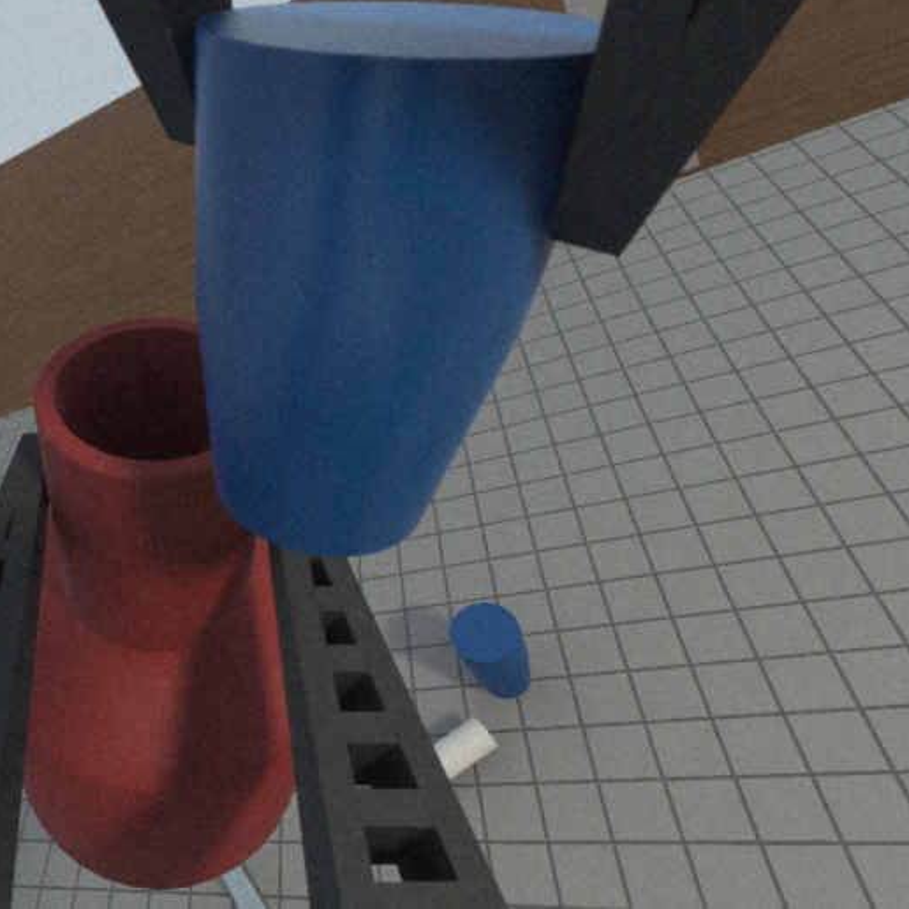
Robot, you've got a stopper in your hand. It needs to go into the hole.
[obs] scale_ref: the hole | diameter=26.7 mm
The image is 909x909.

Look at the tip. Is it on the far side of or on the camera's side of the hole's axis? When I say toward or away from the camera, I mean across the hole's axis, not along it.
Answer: Camera's side
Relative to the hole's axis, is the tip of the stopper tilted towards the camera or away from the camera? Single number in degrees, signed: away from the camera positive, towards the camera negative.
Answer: -9
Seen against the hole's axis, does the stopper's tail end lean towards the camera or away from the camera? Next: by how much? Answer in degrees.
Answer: 9° away
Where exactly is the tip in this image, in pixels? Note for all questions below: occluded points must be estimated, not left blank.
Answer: (317, 483)
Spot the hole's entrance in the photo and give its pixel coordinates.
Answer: (154, 387)
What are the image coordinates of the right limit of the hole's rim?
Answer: (255, 395)
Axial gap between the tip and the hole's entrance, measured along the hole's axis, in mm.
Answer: 9.1 mm
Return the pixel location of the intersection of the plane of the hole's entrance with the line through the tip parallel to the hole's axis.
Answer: (304, 539)
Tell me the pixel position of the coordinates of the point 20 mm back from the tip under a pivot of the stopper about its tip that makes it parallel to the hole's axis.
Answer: (354, 317)
